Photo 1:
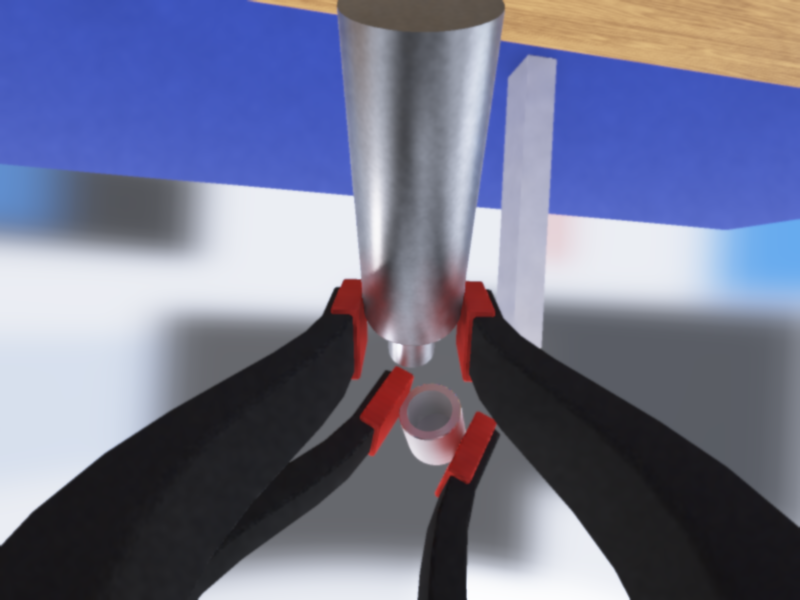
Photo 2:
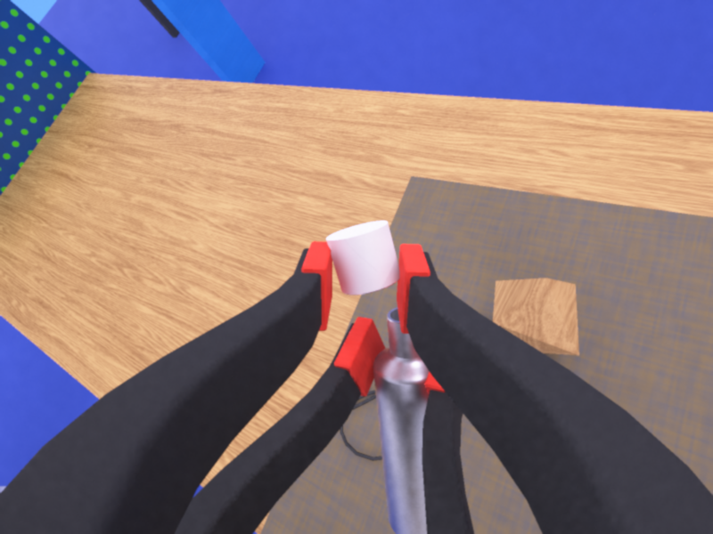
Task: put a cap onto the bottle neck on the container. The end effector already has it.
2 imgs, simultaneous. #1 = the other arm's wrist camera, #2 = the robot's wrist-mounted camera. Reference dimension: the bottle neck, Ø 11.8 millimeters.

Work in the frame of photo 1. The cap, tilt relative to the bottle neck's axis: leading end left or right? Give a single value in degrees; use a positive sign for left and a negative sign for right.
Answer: 11
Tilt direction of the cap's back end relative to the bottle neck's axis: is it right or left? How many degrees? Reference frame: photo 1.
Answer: right, 11°
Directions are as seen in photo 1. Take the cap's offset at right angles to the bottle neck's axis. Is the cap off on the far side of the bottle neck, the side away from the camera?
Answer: No
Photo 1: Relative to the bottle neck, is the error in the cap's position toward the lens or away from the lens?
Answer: Toward the lens
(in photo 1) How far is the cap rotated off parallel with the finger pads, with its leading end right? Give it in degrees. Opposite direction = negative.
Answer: -17
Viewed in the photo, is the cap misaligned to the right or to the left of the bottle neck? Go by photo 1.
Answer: Right
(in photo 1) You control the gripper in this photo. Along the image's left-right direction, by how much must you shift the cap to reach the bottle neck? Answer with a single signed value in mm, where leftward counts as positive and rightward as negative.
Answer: +5.7 mm
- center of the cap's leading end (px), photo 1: (429, 410)
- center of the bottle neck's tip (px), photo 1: (411, 349)
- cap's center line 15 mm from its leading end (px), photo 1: (436, 436)
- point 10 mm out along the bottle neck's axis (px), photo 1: (410, 370)
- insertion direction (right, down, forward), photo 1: [0.00, -0.68, -0.73]
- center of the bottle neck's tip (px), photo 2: (406, 314)
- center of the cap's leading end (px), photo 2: (371, 283)
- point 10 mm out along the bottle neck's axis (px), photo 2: (404, 283)
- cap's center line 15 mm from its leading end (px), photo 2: (357, 231)
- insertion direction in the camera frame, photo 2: [0.10, 0.94, 0.32]
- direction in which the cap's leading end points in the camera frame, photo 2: [0.26, 0.94, 0.23]
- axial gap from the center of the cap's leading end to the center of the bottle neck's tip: 13.5 mm
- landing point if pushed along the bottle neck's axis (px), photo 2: (375, 326)
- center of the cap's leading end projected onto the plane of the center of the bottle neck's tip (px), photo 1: (431, 382)
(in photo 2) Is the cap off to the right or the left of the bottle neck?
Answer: It's off to the left.
